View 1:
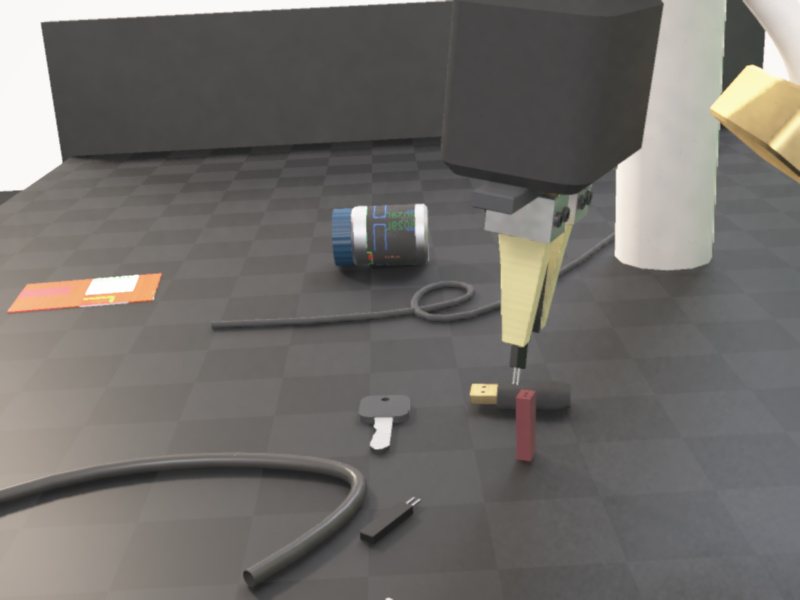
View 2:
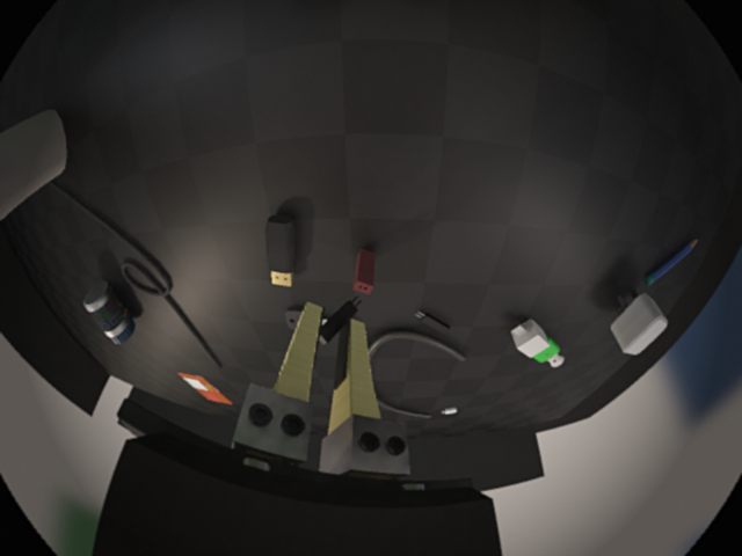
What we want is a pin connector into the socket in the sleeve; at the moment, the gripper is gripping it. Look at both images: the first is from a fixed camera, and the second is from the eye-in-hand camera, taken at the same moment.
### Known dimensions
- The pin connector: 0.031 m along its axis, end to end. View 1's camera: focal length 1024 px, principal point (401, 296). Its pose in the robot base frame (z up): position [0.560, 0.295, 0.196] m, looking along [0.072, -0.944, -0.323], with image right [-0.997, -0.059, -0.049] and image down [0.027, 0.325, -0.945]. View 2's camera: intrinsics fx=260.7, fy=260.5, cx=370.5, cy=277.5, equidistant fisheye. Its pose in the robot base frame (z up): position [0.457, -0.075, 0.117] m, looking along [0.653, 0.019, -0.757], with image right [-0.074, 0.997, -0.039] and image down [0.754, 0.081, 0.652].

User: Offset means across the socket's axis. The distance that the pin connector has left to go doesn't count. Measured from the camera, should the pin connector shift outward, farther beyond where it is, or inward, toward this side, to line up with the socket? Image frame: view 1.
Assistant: Inward
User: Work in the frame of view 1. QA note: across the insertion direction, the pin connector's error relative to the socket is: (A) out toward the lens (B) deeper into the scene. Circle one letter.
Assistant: B
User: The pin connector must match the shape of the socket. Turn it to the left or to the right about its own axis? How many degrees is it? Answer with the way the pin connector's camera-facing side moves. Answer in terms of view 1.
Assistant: Can't tell exactly from this view: probably between 15° right and 54° right. A closer look or another angle would help.
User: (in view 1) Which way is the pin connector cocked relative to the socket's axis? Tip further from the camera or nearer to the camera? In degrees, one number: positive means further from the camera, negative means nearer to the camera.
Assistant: -26
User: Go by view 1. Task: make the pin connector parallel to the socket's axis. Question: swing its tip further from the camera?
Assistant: yes
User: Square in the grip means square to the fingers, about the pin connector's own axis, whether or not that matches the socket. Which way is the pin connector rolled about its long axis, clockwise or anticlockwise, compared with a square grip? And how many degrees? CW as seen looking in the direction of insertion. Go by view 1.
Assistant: Unclear from this view: somewhere between 43° clockwise and 4° clockwise. A closer look or another angle would help.
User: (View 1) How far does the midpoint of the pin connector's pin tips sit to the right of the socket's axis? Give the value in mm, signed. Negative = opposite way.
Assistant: -4
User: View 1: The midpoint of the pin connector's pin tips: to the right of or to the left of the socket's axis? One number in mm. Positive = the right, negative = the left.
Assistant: -4
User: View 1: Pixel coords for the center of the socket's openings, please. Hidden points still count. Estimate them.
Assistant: (525, 394)
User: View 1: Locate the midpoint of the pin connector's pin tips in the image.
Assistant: (515, 384)
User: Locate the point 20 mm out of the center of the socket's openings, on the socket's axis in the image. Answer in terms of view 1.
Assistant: (525, 347)
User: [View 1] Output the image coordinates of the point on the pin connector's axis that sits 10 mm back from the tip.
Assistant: (518, 359)
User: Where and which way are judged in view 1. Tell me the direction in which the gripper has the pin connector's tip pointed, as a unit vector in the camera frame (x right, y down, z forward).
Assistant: [-0.11, 0.99, -0.11]
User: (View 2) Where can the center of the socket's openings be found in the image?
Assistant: (363, 287)
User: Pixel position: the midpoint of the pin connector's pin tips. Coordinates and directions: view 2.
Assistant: (359, 298)
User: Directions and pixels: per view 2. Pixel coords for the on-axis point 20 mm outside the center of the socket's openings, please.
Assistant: (360, 320)
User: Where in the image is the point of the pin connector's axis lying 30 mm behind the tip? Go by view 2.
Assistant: (322, 337)
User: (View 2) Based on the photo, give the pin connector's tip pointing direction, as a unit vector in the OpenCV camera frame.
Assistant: [0.46, -0.45, 0.77]
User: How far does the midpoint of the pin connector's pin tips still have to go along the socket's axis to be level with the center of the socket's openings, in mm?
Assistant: 4 mm
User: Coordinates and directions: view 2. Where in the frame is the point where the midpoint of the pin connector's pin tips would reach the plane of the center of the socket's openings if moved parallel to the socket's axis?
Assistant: (359, 293)
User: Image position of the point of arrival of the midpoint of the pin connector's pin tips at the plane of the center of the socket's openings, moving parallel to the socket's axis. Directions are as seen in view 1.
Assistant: (516, 393)
